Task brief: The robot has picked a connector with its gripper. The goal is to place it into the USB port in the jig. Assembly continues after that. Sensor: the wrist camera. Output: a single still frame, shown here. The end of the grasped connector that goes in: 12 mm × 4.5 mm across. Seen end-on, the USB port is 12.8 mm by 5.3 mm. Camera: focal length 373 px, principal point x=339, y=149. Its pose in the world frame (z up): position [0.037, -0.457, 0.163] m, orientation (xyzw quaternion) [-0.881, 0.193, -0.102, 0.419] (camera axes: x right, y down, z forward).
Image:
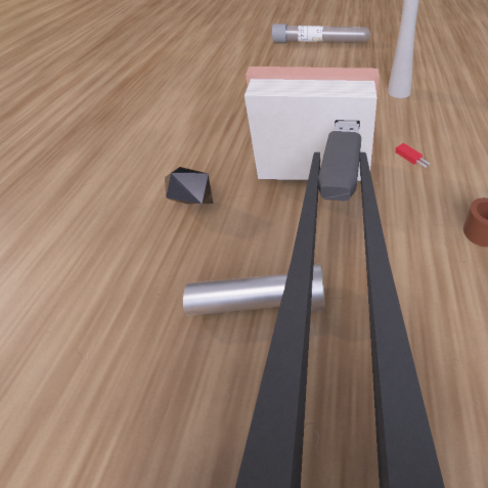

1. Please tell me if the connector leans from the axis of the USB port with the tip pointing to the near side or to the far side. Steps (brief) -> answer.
Tip at x=347, y=126
50 mm back along its center line: x=336, y=189
If it were straight, that would be at x=348, y=197
The difference has a component of 6.9 px to the near side
At about 1.72 px/mm, that's 6.9 / 1.72 = 4.0 mm
Its tail end leans asin(4.0 / 50) = 5° that way, so its tip points to the far side
Answer: far side
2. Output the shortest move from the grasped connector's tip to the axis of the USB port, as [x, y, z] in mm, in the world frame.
[0.1, -0.1, -1.7]
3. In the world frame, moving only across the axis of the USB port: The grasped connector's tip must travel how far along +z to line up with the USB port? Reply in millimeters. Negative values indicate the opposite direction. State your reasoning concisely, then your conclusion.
Move right ≈ 0.1 mm, along [0.90, -0.43, 0.05]
Move to the far side ≈ 1.7 mm, along [0.04, -0.02, -1.00]
z: 0.1 × 0.05 + 1.7 × -1.0 = -1.7 mm
Answer: -1.7
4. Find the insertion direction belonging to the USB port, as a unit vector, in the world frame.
[0.43, 0.90, 0.00]
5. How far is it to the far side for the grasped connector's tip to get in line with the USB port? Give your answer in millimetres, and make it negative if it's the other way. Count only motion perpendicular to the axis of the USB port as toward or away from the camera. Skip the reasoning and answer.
1.7
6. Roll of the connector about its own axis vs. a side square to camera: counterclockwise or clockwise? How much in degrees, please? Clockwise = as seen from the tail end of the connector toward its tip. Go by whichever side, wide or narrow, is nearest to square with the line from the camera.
counterclockwise, 8°
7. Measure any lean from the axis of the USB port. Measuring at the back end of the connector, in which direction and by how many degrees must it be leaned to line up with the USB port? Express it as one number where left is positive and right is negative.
-6°
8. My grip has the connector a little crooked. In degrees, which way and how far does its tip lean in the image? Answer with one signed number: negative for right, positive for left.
-6°
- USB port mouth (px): x=347, y=124
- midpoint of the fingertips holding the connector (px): x=339, y=156
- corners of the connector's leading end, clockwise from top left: x=335, y=122, x=358, y=123, x=358, y=131, x=335, y=129
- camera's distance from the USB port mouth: 19.7 cm
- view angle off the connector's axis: 31°
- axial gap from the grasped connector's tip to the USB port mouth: 4.1 mm
